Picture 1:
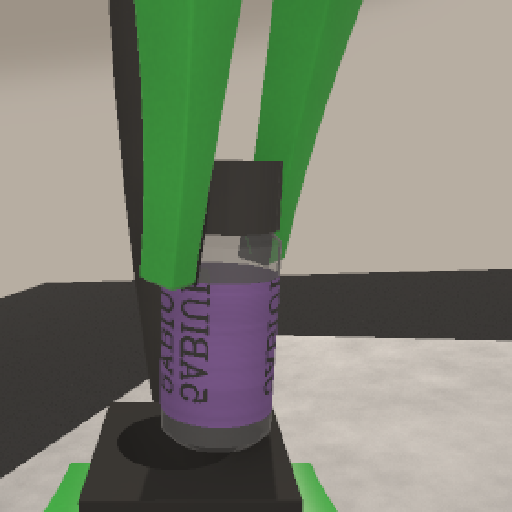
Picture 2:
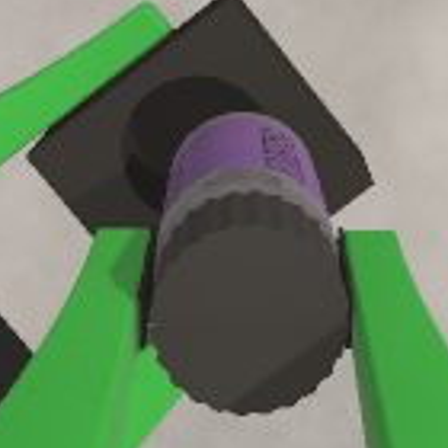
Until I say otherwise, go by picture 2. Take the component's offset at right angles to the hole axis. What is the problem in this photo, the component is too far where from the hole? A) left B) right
B
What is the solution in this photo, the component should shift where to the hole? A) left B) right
A
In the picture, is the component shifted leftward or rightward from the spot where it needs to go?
It's shifted rightward.
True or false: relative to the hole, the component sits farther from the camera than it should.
True
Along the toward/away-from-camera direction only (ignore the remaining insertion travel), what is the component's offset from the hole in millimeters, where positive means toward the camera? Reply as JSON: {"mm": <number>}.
{"mm": -4}
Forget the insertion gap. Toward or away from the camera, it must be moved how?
Toward the camera
